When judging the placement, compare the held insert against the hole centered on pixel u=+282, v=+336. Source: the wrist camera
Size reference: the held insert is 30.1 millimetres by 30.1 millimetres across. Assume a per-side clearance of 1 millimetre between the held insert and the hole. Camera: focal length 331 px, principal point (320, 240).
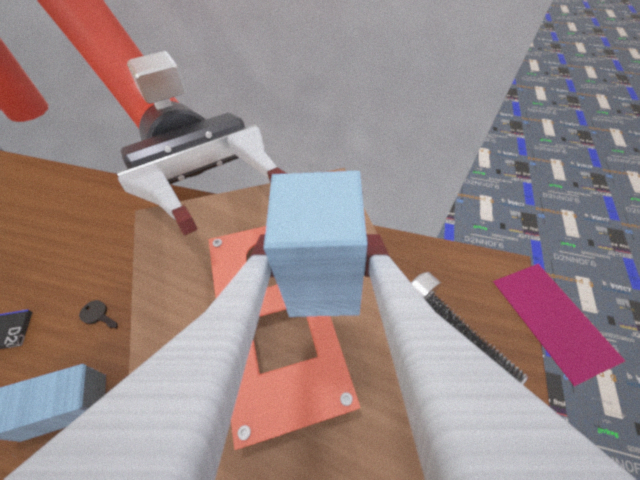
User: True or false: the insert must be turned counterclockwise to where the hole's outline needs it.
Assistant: True
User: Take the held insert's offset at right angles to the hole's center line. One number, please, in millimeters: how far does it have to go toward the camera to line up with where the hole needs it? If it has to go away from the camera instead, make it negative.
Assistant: +4.5 mm
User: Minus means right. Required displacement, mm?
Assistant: 23.7 mm
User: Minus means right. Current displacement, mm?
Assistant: -23.7 mm
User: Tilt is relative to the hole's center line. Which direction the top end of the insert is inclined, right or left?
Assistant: It is inclined to the left.
